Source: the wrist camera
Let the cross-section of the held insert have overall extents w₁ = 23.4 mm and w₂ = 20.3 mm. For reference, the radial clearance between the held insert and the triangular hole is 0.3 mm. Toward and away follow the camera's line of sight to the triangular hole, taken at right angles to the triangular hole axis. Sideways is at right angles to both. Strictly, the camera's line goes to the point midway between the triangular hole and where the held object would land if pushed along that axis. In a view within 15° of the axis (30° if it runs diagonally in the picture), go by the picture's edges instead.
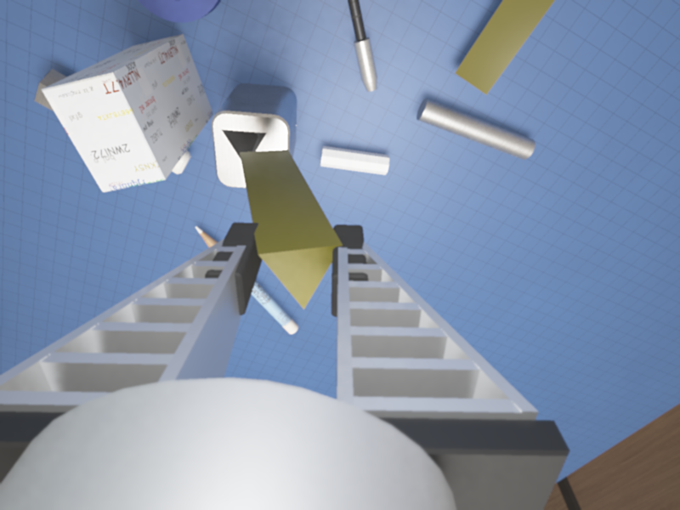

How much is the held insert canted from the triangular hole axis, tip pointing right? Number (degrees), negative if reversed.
-9
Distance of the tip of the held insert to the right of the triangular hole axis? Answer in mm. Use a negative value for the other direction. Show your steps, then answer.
Tip at x=265, y=164, triangular hole at x=244, y=143
Gap along the axis ≈ 27.2 mm
Pushed straight in, it lands at x=271, y=144
Its miss has a component of 25.3 px right
Scale that way ≈ 1.91 px/mm
Offset = 25.3 / 1.91 = 13.2 mm
Final answer: +13.2
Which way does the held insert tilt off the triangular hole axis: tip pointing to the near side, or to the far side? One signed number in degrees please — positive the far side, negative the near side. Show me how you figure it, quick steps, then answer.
Tip at x=265, y=164
50 mm back along its center line: x=277, y=201
If it were straight, that would be at x=248, y=216
The difference has a component of 22.8 px to the near side
At about 2.18 px/mm, that's 22.8 / 2.18 = 10.5 mm
Its tail end leans asin(10.5 / 50) = 12° that way, so its tip points to the far side
Final answer: +12
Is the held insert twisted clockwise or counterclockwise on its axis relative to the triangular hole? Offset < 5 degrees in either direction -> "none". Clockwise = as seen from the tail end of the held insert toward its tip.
none
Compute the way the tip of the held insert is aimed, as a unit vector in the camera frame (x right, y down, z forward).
[-0.25, -0.47, 0.85]
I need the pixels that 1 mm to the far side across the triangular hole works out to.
1.7
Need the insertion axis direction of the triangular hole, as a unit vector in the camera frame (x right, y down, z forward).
[-0.01, -0.58, 0.81]
